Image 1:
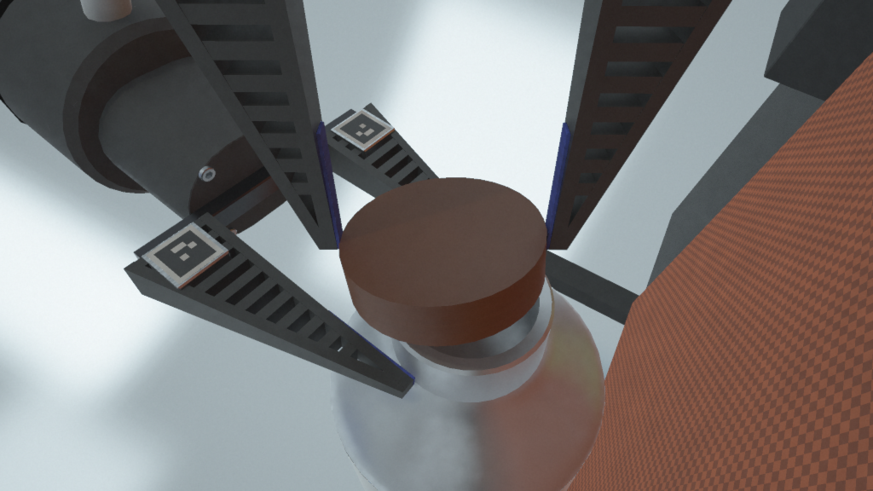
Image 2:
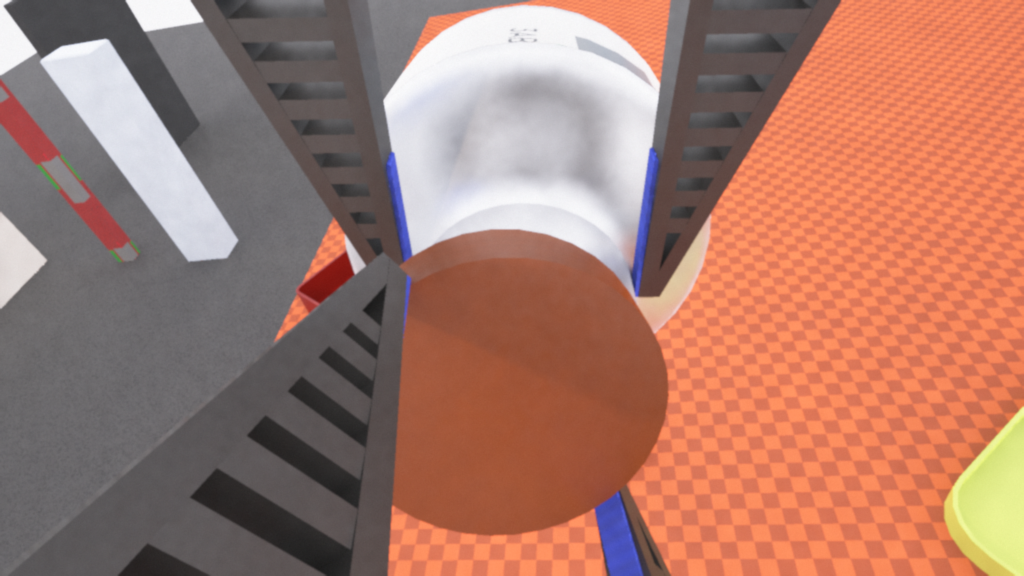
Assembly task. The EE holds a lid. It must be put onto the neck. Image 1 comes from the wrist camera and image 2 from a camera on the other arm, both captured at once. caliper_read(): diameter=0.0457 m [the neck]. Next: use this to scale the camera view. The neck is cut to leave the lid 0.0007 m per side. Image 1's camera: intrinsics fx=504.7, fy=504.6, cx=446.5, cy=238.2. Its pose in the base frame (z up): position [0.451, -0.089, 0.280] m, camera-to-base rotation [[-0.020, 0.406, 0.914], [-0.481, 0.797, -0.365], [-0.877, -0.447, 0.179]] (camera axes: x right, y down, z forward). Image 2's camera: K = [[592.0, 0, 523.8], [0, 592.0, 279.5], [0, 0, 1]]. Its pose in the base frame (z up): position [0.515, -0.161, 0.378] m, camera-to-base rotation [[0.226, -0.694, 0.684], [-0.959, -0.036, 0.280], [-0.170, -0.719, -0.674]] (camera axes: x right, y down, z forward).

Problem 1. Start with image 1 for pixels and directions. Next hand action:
Swing the lid's back end 5° right and 11° toward the camera, pivoting on its leading end. Shift the lid 6.4 mm right. Then guide it straight on.
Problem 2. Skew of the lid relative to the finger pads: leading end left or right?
right
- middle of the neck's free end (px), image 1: (470, 295)
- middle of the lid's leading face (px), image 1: (446, 270)
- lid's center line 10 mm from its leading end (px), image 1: (442, 240)
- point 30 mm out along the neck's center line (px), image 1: (473, 220)
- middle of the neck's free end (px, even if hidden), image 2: (523, 351)
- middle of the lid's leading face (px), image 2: (502, 367)
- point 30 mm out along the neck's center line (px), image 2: (519, 485)
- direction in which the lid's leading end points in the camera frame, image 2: [-0.09, -0.39, 0.91]
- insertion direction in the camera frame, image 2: [0.02, -0.56, 0.83]
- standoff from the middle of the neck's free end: 10.5 mm
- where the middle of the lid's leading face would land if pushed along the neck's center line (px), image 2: (504, 328)
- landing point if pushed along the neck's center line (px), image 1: (446, 293)
